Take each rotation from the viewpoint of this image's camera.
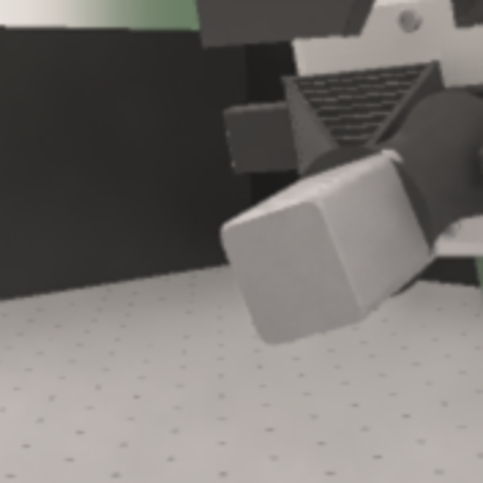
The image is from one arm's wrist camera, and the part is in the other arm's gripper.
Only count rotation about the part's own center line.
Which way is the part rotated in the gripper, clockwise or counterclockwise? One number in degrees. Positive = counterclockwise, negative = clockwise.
14
